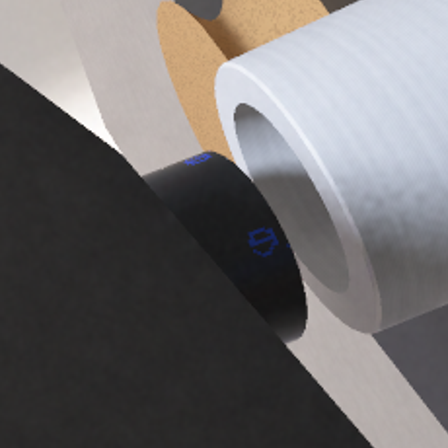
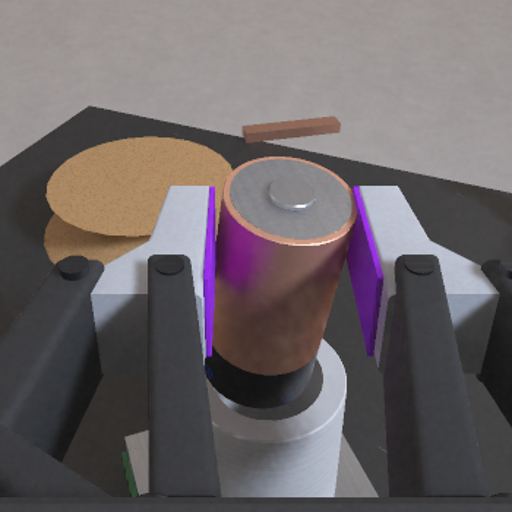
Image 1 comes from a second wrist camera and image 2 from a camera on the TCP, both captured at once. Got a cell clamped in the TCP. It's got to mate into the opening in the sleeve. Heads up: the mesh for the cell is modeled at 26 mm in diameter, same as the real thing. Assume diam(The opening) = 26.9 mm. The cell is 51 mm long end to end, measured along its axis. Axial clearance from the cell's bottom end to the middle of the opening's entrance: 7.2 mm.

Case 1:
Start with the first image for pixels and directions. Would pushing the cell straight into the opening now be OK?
No. Tilt the cell's back end 2° down in the image and 9° away from the camera, pivoting on its tip. Move the cell 3.5 mm up in the image. Then guide it straight in.
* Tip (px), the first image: [248, 243]
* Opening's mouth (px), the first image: [287, 196]
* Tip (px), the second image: [256, 359]
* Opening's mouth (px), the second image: [267, 374]
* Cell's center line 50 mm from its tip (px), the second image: [291, 196]
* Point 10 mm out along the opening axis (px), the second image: [268, 344]
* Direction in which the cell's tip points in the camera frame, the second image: [-0.11, 0.80, 0.59]
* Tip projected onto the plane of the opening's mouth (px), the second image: [256, 381]
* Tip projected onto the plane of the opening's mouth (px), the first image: [301, 220]
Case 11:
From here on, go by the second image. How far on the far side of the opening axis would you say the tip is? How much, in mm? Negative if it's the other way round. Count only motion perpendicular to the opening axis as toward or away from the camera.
-2.3
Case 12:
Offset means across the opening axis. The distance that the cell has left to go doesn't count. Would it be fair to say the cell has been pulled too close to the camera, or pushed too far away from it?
pulled
